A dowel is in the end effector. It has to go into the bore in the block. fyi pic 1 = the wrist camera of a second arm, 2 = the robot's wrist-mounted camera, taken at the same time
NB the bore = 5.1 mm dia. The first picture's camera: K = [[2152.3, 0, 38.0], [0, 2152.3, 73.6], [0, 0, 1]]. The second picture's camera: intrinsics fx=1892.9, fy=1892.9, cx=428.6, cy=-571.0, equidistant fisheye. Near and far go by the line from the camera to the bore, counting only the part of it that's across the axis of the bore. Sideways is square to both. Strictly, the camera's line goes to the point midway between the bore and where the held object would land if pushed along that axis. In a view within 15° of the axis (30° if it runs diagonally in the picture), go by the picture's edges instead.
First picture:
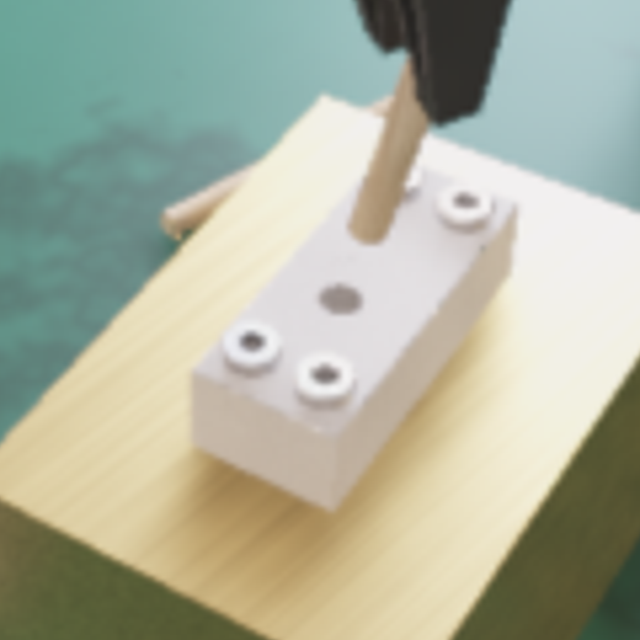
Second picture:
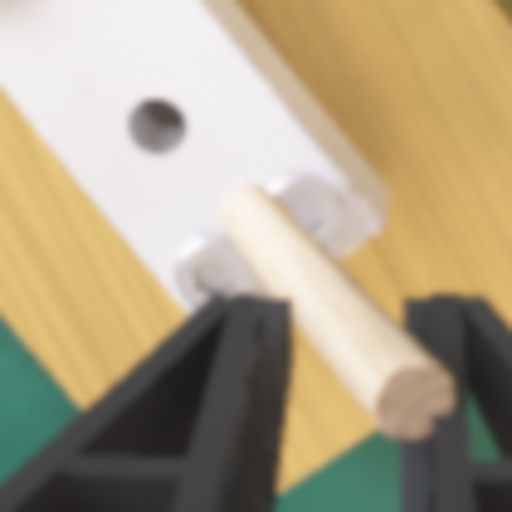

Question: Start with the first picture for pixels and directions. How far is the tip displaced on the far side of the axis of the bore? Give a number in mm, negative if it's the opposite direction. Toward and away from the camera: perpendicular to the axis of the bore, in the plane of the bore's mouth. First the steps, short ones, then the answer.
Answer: The first picture: tip at (367, 229), bore at (340, 299)
The second picture: tip at (249, 212), bore at (157, 126)
Let g be the gap along the axis, d the offset away from the first picture's camera, and s the offset to the right in the first picture
s ≈ 2.4 mm
In the first picture it looks 7.3 mm out along the axis: 0.72 g + 0.7 d = 7.3
In the second picture it looks 8.9 mm across the axis (right is positive): -1.0 d - 0.06 s = 8.9
Solving: g = 18.9 mm, d = -9.0 mm
So: -9.0

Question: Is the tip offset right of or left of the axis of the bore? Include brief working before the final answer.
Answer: Tip at (367, 229), bore at (340, 299)
Gap along the axis ≈ 18.9 mm
Pushed straight in, it lands at (360, 359)
Its miss has a component of 22.4 px right
Scale that way ≈ 9.2 px/mm
Offset = 22.4 / 9.2 = 2.4 mm
So: Right

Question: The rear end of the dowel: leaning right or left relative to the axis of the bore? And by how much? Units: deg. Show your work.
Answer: Tip at (367, 229)
20 mm back along its center line: (411, 110)
If it were straight, that would be at (376, 77)
The difference has a component of 37.0 px right
At about 10.52 px/mm, that's 37.0 / 10.52 = 3.5 mm
Its rear end leans asin(3.5 / 20) = 10° that way, so its tip points left
So: 10 deg right

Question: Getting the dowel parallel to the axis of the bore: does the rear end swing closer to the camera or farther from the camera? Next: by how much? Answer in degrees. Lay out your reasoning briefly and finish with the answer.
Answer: Tip at (367, 229)
20 mm back along its center line: (411, 110)
If it were straight, that would be at (376, 77)
The difference has a component of 25.5 px closer to the camera
At about 6.48 px/mm, that's 25.5 / 6.48 = 3.9 mm
Its rear end leans asin(3.9 / 20) = 11° that way, so its tip points farther from the camera
So: 11 deg farther
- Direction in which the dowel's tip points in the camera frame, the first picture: [-0.09, 0.63, 0.77]
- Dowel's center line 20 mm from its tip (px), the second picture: (304, 276)
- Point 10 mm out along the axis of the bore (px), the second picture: (140, 156)
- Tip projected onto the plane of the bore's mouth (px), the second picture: (268, 148)
